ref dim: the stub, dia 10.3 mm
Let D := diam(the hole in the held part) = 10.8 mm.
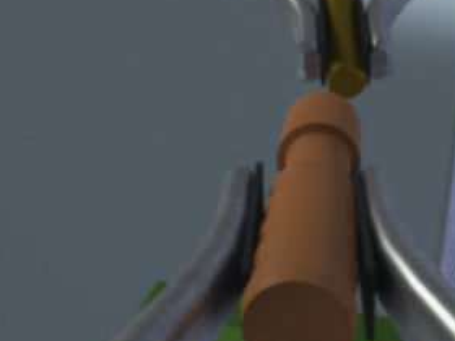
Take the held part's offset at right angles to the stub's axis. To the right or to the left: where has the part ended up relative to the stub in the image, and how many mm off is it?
To the left, 6.5 mm
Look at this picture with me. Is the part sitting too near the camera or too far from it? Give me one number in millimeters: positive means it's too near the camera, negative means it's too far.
-2.1 mm
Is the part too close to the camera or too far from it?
Too far
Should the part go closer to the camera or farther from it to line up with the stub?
Closer
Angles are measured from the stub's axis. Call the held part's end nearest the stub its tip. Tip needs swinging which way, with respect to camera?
Toward the camera.
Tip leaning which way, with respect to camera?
Away from the camera.
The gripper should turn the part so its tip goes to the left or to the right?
So the tip goes to the left.
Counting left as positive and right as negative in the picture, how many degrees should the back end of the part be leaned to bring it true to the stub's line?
-3.3°
